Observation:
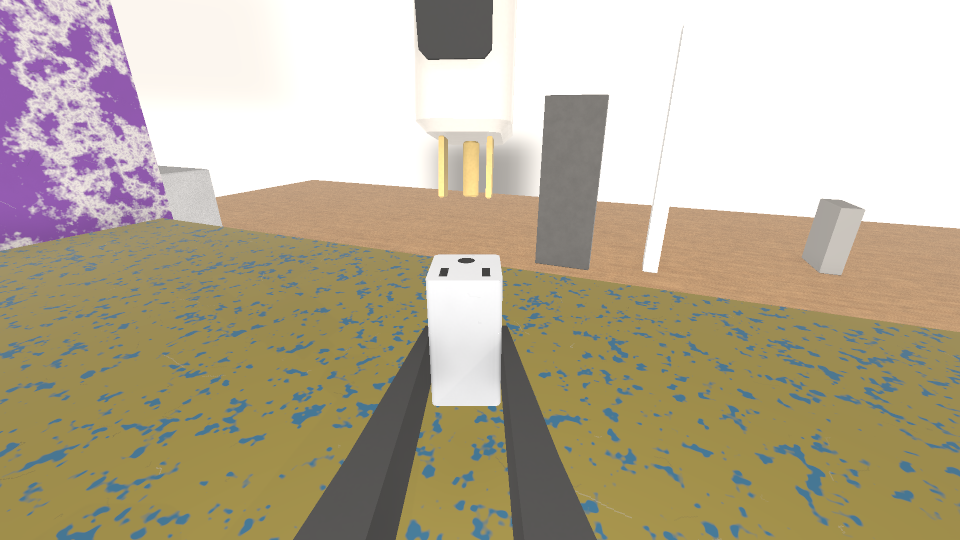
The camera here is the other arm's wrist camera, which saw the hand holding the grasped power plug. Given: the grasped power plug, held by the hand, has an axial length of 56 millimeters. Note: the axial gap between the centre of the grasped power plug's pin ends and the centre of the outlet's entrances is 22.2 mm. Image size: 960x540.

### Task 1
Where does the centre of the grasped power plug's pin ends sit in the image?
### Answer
[468, 197]

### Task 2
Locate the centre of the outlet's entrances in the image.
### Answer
[465, 266]

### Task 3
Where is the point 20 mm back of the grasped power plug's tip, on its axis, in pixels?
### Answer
[469, 123]

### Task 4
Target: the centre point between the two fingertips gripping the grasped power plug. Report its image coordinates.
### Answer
[466, 71]

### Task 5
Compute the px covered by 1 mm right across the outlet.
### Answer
3.2

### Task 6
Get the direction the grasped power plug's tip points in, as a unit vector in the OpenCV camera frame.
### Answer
[-0.02, 0.98, 0.21]

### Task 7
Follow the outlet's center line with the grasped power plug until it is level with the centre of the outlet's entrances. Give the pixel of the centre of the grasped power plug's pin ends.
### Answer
[469, 269]

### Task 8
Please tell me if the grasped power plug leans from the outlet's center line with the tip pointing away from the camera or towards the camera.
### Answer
Towards

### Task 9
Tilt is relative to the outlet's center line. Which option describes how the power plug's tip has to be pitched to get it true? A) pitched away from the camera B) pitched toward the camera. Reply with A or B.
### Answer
A

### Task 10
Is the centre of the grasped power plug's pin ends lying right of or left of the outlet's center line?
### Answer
Right

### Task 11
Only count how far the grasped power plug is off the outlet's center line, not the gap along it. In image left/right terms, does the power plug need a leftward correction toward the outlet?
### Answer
Yes

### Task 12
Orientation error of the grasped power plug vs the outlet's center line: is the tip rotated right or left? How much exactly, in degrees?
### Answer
1° left

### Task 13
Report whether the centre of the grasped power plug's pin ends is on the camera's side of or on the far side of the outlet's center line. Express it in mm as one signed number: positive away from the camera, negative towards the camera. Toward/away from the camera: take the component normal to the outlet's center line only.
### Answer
-2.7

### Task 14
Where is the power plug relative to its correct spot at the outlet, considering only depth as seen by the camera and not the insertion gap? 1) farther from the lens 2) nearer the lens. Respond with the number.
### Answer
2
